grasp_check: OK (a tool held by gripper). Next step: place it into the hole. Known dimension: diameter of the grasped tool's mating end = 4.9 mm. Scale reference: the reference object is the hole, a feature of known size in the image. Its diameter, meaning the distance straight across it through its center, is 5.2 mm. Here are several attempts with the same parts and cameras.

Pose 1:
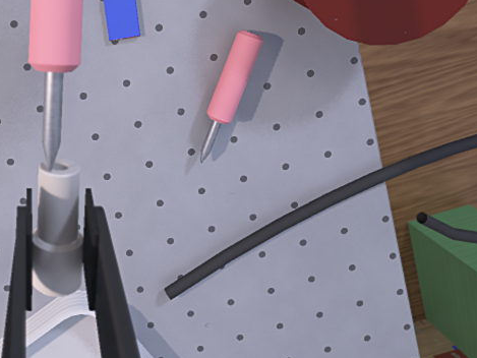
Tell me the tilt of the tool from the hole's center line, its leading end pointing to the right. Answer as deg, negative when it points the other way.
-1
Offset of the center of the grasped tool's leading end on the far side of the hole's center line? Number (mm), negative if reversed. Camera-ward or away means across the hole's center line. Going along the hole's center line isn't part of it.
-3.7
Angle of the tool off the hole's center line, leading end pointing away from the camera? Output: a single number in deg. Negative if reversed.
-9
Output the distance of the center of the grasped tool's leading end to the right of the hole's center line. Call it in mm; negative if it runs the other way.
-2.4
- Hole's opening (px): (59, 166)
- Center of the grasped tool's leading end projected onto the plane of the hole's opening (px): (50, 171)

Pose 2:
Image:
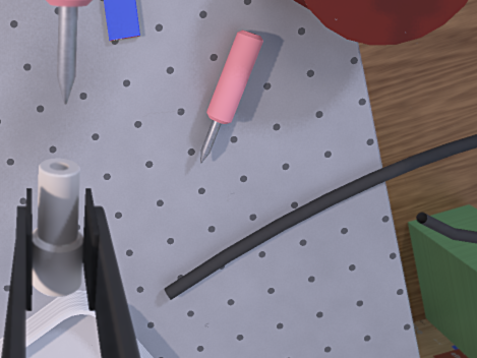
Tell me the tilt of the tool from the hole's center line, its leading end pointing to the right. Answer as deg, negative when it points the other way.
0
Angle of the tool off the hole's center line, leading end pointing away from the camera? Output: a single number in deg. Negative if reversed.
0
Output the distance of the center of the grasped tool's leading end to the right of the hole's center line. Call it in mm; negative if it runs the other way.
1.1
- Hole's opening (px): (59, 166)
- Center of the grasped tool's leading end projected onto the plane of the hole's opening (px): (63, 166)

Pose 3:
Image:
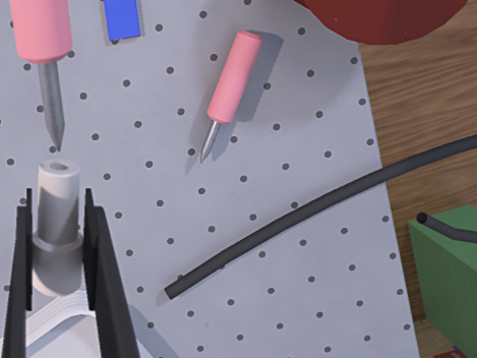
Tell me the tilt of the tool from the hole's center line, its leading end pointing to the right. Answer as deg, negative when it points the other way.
8
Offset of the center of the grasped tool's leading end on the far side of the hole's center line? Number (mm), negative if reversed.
-3.7
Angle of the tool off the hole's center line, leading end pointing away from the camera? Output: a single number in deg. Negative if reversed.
8
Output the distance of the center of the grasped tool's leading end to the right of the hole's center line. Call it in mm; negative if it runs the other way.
-0.2
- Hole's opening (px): (59, 166)
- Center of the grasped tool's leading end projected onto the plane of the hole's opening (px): (58, 172)

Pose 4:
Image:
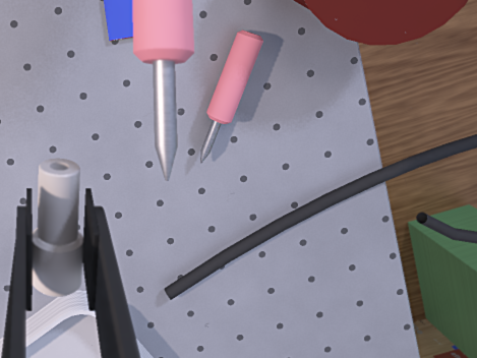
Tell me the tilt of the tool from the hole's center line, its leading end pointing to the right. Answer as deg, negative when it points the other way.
3
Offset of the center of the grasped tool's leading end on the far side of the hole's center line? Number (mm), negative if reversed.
-19.7
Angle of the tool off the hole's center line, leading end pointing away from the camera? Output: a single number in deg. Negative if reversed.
-20
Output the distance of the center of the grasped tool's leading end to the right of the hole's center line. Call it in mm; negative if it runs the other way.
25.6
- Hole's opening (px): (59, 166)
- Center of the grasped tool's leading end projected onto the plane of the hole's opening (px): (165, 214)

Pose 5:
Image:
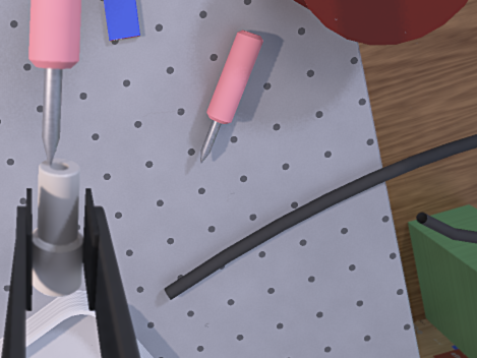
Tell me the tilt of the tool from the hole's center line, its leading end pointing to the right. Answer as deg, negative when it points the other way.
-1
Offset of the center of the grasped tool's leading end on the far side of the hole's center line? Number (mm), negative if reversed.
0.2
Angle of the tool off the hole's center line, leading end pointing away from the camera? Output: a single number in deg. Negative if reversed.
-9
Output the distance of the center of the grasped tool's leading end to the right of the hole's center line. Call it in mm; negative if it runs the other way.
-2.6
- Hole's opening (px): (59, 166)
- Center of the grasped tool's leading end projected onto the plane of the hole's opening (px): (49, 165)

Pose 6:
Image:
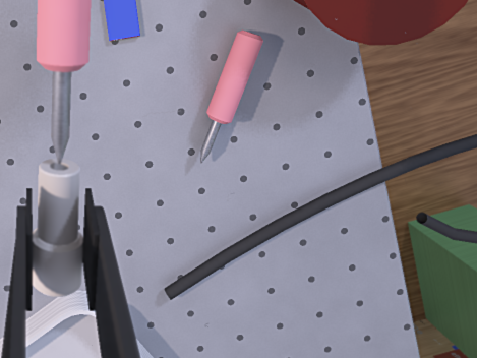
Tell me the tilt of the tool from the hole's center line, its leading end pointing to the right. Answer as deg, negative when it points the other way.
0
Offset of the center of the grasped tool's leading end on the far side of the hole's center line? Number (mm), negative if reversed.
0.0
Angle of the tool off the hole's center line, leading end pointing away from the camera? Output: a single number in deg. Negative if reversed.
0
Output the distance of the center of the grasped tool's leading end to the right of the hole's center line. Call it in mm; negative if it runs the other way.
0.0
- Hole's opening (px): (59, 166)
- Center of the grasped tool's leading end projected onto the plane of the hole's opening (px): (59, 166)
